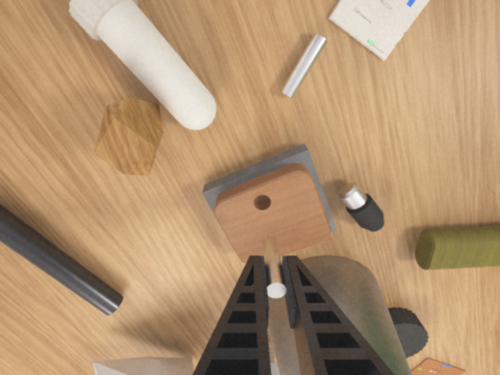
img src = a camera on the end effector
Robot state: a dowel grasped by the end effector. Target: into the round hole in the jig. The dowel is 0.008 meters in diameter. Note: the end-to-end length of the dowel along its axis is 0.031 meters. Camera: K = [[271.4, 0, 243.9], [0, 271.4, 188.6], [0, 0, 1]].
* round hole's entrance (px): [262, 202]
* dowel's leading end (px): [269, 242]
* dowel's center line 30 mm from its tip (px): [275, 288]
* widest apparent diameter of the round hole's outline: 17 px
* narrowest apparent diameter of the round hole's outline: 15 px
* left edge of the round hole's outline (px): [253, 203]
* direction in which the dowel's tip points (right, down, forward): [0.00, -0.42, 0.91]
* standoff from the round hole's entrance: 25.5 mm
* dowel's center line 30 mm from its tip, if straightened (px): [275, 289]
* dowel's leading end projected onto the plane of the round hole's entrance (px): [265, 215]
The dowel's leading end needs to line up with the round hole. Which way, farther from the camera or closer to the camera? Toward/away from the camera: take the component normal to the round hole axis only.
closer
